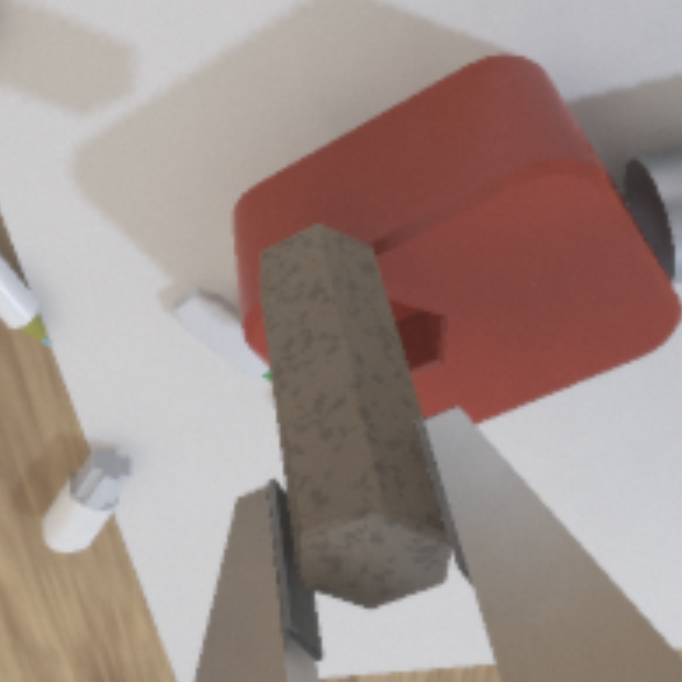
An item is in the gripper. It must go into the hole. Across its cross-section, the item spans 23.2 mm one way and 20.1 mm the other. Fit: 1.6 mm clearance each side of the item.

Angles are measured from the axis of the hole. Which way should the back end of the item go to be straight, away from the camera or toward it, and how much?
Away from the camera, 6 degrees.

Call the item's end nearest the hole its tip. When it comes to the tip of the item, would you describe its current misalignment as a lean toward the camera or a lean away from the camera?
Away

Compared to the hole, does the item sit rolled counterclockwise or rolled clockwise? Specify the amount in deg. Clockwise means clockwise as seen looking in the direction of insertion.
clockwise, 5°
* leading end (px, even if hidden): (315, 271)
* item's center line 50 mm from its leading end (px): (361, 490)
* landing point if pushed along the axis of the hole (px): (312, 255)
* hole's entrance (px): (383, 346)
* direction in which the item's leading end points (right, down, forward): [0.00, -0.56, 0.83]

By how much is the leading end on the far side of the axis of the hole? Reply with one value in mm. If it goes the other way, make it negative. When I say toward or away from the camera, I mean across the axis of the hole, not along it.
-30.0

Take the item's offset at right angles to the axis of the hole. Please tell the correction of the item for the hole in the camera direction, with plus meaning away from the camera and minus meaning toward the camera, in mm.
+30.0 mm
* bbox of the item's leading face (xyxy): [264, 227, 366, 312]
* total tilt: 6°
